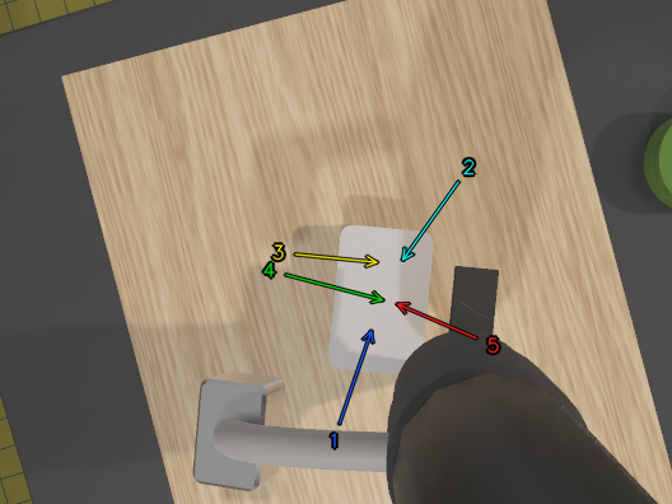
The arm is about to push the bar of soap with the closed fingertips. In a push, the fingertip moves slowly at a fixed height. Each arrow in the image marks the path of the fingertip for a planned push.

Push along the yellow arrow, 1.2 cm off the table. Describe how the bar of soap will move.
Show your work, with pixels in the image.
The push goes from (295, 254) to (376, 262).
In the image, it goes mostly right.
The center of mass is at (381, 298).
The push's line passes above the center of mass.
Pushing right, above the center of mass, turns it clockwise.
Answer: It slides, and turns clockwise by about 20° (seen from above).
